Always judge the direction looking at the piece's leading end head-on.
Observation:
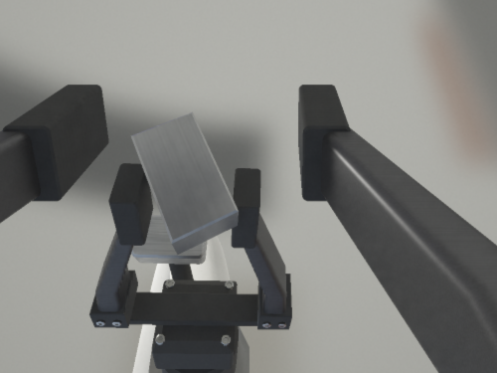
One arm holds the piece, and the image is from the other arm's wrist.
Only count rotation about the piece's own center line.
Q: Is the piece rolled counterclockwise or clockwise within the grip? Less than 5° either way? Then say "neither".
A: counterclockwise
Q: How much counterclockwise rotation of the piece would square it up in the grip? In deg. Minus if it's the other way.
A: -28
